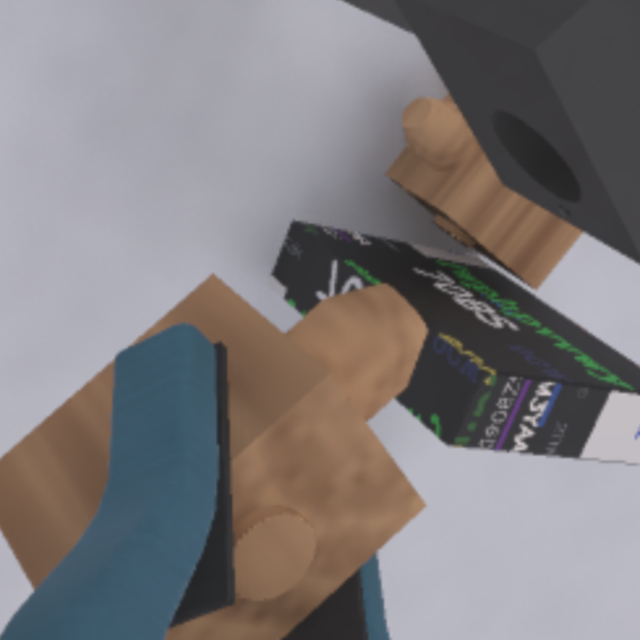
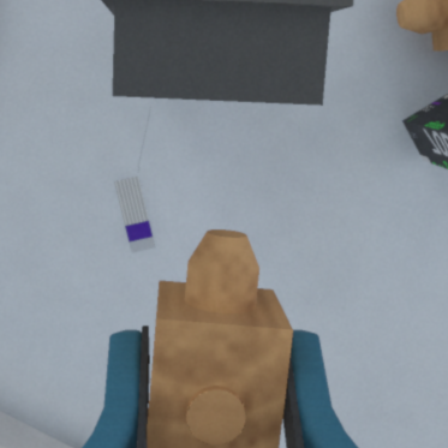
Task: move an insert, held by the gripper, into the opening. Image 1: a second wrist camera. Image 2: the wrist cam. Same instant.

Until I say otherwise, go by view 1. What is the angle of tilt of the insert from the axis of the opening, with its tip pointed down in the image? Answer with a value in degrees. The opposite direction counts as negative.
0.5
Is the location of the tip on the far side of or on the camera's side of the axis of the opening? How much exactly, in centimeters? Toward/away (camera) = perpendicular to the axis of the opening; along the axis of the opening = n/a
0.47 cm to the camera's side
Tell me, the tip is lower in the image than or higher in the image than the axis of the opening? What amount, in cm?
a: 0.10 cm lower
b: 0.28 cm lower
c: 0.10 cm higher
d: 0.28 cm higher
b
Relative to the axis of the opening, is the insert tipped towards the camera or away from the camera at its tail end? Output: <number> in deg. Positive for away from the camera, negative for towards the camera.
-2.8
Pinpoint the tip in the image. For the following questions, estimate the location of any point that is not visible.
(404, 307)
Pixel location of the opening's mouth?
(535, 156)
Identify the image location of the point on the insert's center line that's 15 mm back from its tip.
(307, 394)
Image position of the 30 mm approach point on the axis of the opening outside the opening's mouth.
(351, 323)
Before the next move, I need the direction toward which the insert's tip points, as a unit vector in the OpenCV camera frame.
[0.75, -0.65, 0.10]
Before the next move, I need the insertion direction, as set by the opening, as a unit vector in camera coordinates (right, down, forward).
[0.74, -0.67, 0.06]
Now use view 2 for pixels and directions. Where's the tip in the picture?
(226, 233)
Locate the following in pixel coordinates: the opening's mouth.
(238, 98)
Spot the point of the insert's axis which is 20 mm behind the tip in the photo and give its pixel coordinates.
(216, 334)
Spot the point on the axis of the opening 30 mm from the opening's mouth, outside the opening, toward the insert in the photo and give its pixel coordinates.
(228, 253)
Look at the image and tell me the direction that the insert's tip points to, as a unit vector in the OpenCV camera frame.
[0.08, -0.98, -0.19]
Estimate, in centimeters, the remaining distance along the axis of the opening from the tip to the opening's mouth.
2.48 cm
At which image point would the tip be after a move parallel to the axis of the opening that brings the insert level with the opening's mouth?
(234, 99)
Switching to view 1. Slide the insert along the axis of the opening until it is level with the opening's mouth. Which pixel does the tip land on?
(561, 165)
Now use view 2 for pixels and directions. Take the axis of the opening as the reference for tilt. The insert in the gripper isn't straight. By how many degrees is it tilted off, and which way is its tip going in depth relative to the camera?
1.9°, tip away from the camera
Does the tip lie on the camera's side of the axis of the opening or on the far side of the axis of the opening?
camera's side
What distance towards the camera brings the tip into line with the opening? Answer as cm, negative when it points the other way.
-0.54
